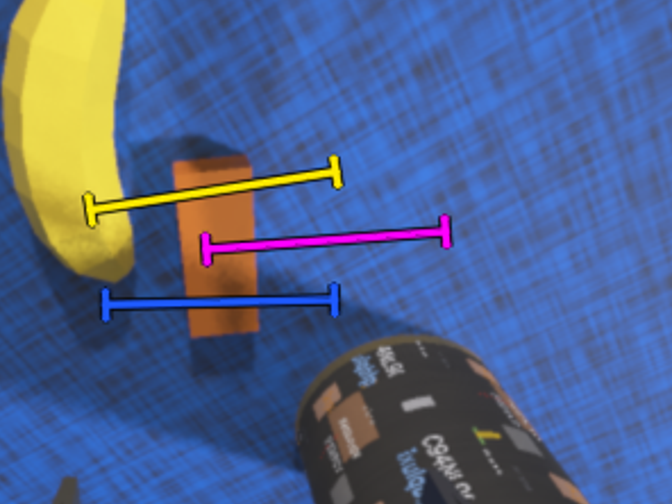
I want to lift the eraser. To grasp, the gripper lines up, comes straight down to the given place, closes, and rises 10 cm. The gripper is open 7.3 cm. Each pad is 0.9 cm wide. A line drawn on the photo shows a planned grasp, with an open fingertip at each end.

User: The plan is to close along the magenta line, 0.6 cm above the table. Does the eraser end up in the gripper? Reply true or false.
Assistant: false
